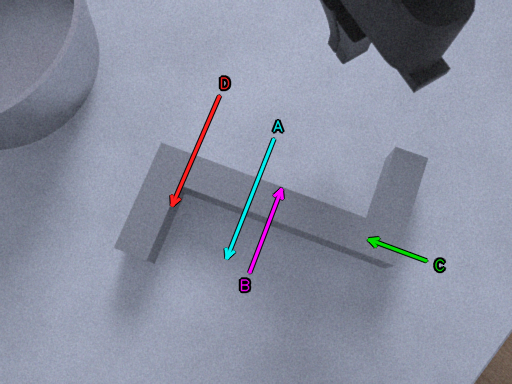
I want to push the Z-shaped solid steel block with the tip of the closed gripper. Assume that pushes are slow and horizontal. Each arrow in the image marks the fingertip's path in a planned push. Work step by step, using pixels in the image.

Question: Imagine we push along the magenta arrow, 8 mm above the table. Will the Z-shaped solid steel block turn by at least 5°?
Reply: Center of mass: [273, 205]
Path: [249, 272] to [281, 189]
Looking along the push, its line passes 1 mm right of the center of mass.
That leaves almost no lever to turn it.
Answer: No
